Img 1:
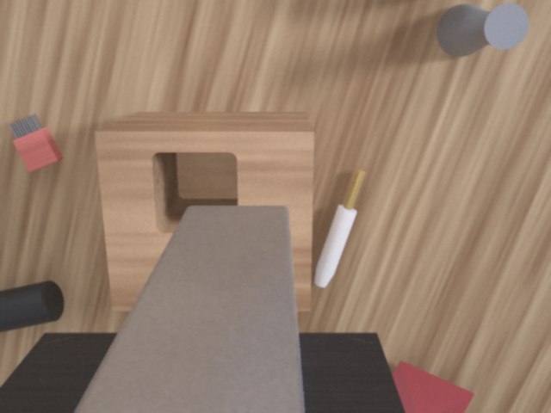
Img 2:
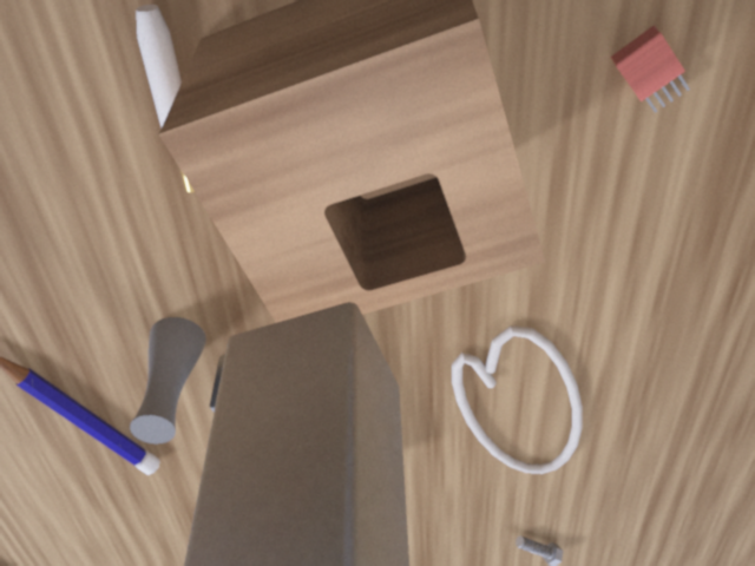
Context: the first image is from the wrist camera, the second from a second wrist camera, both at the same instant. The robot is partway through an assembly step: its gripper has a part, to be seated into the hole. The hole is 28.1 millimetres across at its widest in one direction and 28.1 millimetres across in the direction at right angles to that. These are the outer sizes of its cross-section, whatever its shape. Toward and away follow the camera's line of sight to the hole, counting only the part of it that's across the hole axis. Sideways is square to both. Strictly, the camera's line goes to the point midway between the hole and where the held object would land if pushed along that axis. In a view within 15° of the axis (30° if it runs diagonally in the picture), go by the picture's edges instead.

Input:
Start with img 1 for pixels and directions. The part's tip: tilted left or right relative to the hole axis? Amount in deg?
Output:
0 deg
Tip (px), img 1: (238, 253)
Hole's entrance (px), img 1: (196, 193)
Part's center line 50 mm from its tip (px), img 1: (218, 360)
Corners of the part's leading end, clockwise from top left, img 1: (185, 205), (288, 205), (288, 299), (190, 299)
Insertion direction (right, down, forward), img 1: [0.00, -0.29, 0.96]
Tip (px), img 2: (316, 364)
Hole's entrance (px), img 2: (397, 235)
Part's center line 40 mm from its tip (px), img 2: (305, 551)
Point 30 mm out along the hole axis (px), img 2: (403, 320)
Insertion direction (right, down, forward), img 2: [-0.02, -0.64, 0.77]
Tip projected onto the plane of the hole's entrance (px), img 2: (324, 240)
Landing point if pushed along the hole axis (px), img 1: (246, 208)
